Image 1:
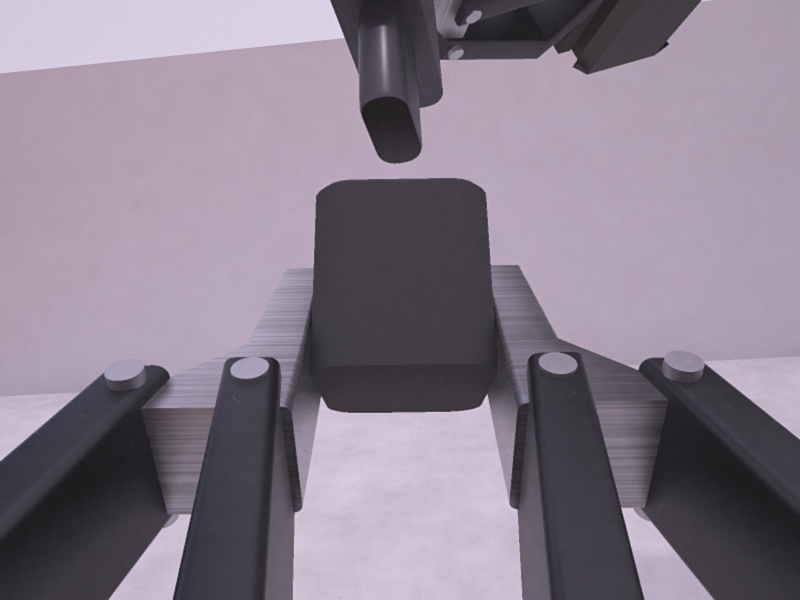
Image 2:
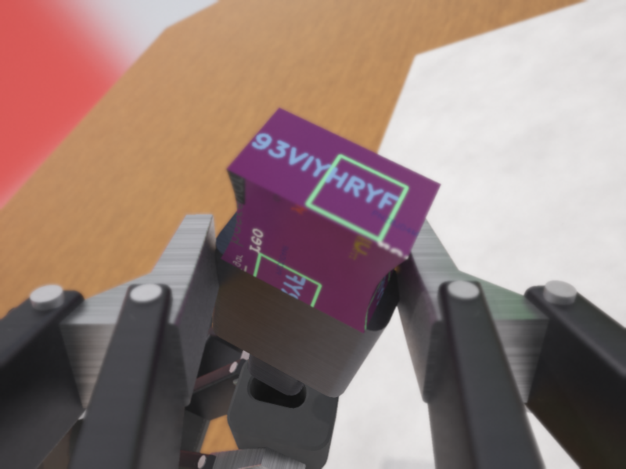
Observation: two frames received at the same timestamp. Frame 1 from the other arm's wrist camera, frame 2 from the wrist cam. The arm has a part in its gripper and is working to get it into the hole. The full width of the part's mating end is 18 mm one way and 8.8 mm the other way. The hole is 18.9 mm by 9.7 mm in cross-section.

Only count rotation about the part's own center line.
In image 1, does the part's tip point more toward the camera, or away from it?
Toward

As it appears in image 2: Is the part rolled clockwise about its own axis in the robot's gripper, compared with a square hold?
Yes

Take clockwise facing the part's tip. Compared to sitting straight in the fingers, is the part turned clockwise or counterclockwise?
Counterclockwise

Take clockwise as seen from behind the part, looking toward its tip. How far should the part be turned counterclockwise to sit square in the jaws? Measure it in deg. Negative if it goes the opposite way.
27
